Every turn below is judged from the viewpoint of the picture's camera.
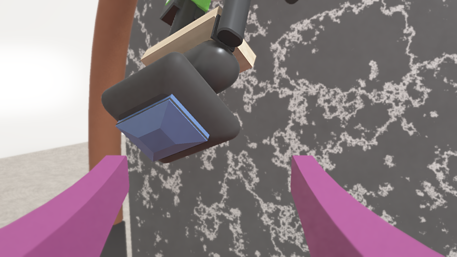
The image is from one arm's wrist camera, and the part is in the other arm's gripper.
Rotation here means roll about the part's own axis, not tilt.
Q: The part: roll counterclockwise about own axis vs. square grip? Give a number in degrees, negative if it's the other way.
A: -14
